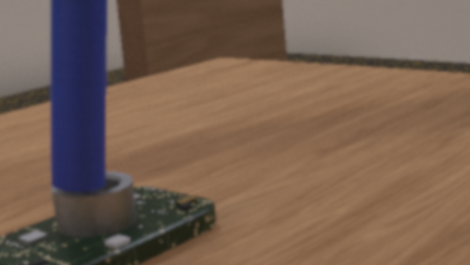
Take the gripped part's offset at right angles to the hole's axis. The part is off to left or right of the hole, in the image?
Left
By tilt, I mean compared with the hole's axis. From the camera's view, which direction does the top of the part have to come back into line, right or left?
Left
